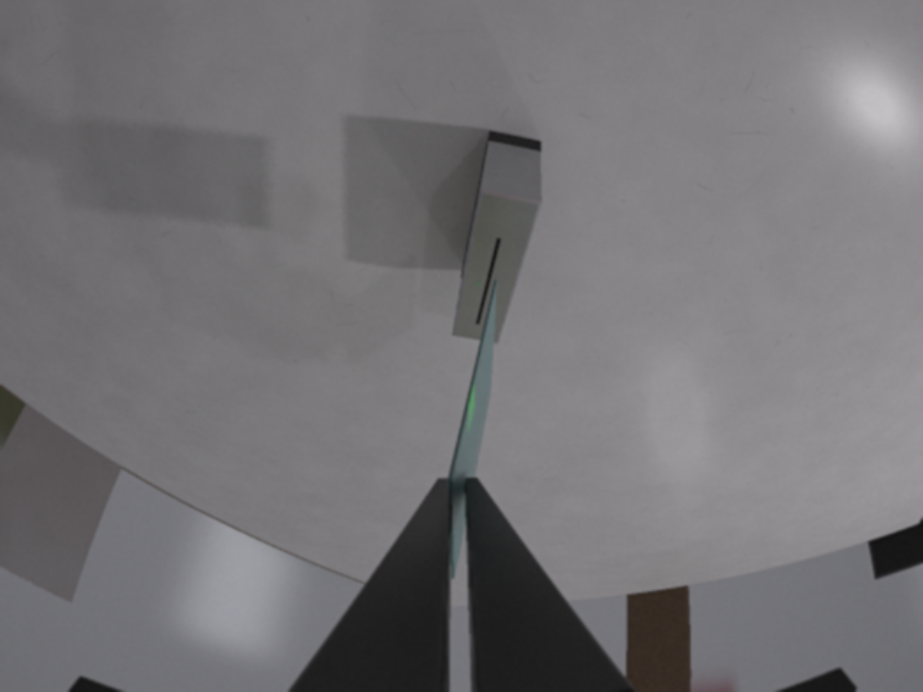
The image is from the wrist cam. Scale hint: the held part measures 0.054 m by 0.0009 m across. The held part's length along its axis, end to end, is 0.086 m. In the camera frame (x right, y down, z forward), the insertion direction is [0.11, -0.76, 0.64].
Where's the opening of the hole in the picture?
[487, 284]

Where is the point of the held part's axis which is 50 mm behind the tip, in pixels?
[472, 437]

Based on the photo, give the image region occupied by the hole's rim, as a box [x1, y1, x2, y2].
[475, 238, 501, 324]

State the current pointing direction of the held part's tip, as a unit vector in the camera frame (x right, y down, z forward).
[0.17, -0.61, 0.77]

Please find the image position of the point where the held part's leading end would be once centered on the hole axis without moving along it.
[479, 353]

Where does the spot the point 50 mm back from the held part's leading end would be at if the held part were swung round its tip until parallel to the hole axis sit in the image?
[481, 456]

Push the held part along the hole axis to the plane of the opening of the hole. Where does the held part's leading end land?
[499, 271]

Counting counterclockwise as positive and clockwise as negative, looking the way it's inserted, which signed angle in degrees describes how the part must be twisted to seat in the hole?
-9.8°

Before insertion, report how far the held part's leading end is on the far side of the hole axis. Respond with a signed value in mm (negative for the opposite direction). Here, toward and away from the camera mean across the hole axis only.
-9.1

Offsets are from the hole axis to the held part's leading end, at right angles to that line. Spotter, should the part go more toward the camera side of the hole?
No

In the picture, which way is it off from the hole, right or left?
right

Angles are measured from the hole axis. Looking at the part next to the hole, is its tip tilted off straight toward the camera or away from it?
Its tip is tilted off away from the camera.

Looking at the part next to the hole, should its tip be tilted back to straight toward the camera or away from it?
Its tip should be tilted back toward the camera.

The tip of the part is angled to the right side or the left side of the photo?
It is angled to the right side.

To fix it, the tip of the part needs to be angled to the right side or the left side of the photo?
It needs to be angled to the left side.
